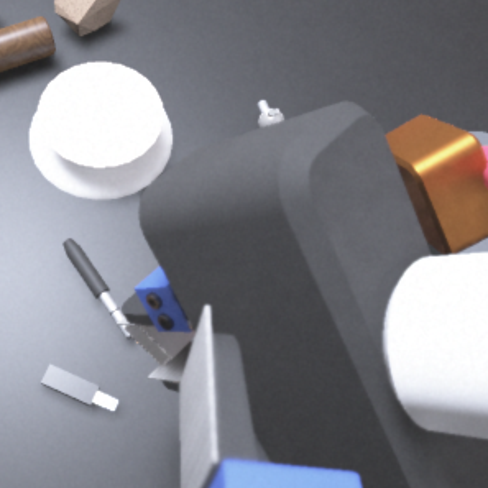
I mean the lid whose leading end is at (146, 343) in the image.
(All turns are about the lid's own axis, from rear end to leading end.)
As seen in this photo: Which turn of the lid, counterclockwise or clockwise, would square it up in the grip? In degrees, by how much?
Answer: 29.6° clockwise
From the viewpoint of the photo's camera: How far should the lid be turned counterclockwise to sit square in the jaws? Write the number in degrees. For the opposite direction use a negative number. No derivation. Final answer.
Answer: -29.6
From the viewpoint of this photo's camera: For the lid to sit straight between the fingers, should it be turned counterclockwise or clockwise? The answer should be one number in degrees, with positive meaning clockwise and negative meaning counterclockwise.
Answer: 29.6
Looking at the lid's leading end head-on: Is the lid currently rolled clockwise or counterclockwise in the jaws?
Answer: counterclockwise
